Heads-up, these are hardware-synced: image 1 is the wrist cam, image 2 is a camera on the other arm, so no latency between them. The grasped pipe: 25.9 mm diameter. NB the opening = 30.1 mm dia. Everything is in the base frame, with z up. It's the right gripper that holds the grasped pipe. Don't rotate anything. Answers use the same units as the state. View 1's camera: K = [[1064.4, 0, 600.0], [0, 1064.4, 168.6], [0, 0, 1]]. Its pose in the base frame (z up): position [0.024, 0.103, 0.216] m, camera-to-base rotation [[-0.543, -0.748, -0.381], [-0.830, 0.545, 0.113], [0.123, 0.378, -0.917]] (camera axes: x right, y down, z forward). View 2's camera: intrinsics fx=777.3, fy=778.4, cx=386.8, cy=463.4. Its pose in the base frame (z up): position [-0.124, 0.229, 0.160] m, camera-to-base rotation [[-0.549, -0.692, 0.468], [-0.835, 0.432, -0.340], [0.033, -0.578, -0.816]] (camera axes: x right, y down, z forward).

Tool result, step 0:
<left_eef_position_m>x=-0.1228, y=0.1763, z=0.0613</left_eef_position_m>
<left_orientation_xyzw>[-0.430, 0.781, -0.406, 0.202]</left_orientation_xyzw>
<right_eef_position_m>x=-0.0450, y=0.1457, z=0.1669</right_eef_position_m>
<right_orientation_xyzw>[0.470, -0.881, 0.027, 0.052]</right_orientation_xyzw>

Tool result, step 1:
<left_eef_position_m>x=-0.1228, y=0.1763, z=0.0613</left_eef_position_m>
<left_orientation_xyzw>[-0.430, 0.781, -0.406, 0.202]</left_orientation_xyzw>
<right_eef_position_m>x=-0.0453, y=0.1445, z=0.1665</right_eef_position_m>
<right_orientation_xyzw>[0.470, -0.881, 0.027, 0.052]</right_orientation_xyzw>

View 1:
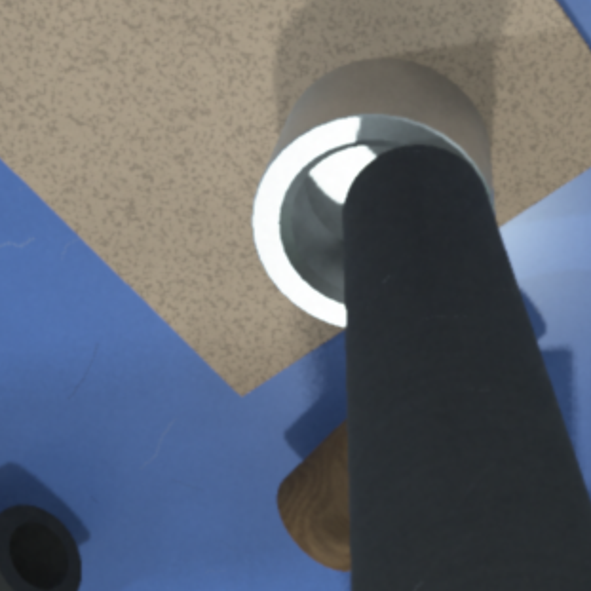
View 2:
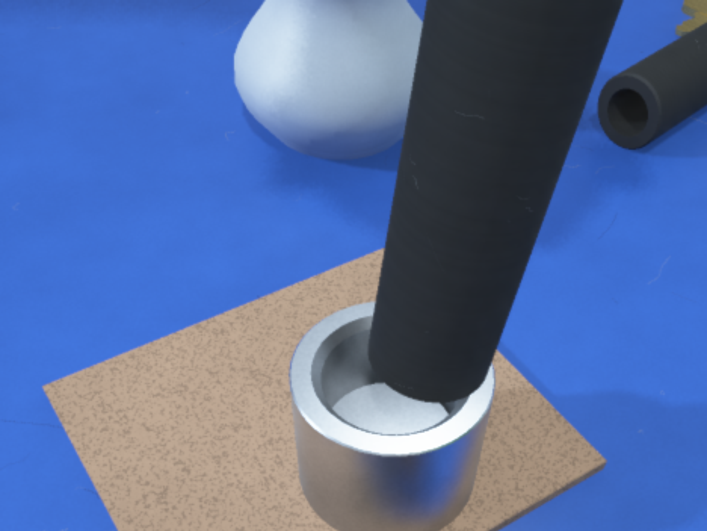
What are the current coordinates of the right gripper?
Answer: x=-0.0453, y=0.1445, z=0.1665
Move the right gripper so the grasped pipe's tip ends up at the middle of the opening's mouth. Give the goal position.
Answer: x=-0.0440, y=0.1527, z=0.1650
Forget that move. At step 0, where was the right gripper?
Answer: x=-0.0450, y=0.1457, z=0.1669
